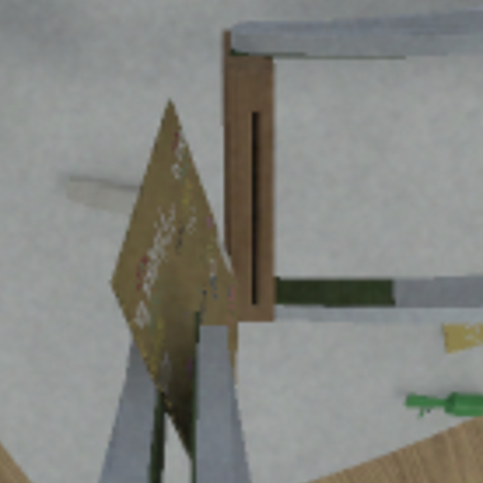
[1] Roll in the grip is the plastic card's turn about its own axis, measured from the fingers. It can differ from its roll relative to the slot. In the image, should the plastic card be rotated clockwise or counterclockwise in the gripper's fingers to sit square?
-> clockwise
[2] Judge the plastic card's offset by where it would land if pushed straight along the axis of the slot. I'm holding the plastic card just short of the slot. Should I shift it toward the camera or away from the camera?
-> I should shift it away from the camera.
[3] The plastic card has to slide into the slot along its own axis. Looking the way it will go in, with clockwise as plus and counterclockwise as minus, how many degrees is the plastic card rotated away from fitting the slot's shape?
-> -17°
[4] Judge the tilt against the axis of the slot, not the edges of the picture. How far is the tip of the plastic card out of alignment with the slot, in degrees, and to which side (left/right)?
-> 3 degrees, right
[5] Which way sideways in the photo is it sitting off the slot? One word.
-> left
